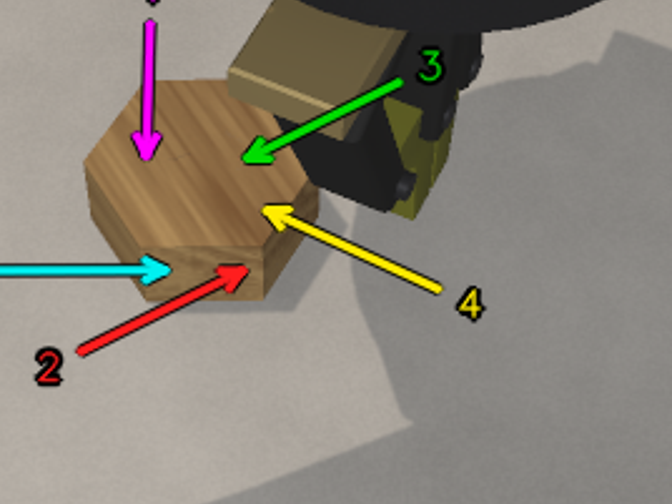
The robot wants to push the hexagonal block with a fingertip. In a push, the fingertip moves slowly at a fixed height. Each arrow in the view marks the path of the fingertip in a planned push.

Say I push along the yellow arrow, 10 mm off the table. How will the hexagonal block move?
It slides along with almost no turn.
